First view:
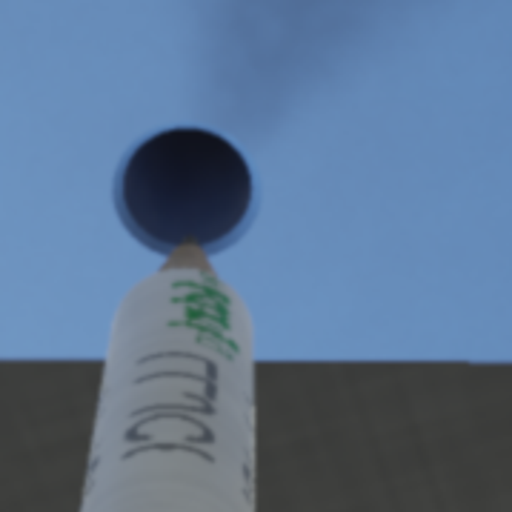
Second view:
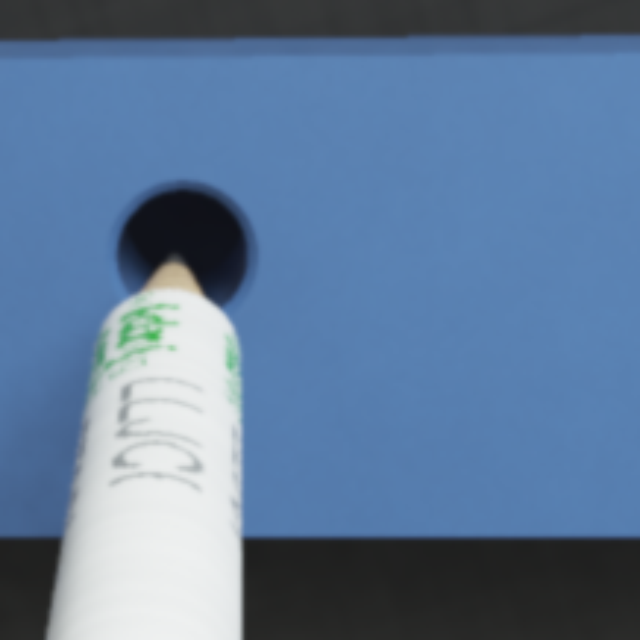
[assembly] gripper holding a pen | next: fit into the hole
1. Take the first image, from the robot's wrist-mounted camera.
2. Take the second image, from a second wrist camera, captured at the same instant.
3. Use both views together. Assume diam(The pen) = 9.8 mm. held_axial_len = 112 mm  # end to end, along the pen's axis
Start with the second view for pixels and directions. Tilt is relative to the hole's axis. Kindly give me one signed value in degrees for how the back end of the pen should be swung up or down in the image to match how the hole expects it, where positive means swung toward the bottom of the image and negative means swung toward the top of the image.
-9°

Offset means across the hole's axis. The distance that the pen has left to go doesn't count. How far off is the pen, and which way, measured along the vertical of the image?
0.7 mm toward the top
